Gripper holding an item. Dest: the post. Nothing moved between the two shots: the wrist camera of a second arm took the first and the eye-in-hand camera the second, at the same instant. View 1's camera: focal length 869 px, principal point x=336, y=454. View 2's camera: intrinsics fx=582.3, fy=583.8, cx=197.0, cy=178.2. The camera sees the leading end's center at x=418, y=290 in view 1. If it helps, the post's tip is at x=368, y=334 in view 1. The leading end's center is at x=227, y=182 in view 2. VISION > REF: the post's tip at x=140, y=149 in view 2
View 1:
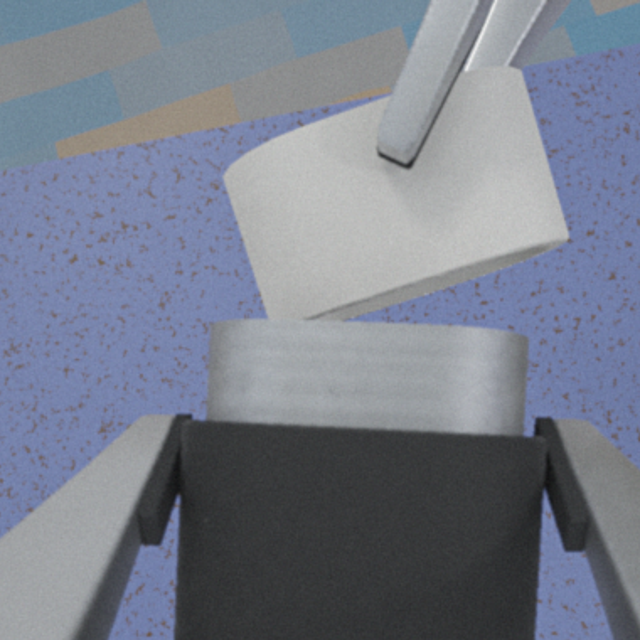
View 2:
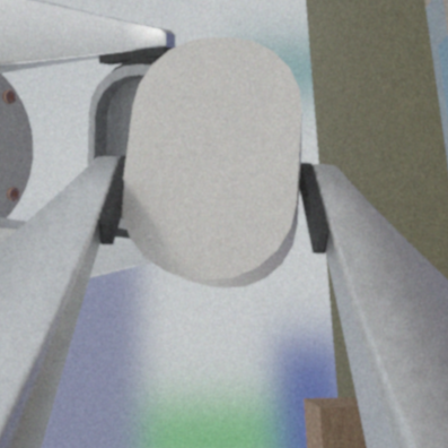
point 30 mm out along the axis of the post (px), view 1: x=381, y=71
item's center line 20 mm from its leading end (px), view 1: x=374, y=147
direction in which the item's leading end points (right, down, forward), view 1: [0.30, 0.95, 0.08]
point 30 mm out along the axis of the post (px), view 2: x=103, y=160
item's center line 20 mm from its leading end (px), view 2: x=212, y=155
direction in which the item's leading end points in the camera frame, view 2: [0.17, 0.24, 0.96]
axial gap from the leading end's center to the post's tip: 8.4 mm
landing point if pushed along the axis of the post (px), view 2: x=229, y=178
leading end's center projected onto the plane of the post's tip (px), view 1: x=415, y=351
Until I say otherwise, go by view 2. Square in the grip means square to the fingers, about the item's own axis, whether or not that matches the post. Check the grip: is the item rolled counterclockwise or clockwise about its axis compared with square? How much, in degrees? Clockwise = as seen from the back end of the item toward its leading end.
clockwise, 3.0°
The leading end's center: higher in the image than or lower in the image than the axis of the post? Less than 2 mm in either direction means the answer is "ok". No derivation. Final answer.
lower
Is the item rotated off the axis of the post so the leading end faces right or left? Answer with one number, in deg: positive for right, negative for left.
4.1
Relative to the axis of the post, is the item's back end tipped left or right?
left
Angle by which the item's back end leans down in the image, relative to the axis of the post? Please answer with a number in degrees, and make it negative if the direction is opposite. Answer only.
-20.2
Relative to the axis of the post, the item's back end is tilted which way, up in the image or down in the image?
up
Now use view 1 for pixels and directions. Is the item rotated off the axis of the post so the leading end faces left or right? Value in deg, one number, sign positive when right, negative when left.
20.2
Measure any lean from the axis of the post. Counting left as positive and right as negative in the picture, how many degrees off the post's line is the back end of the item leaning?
20.2°
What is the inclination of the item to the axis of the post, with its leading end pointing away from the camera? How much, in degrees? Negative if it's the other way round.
4.5
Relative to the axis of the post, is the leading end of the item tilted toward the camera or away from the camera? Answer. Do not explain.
away
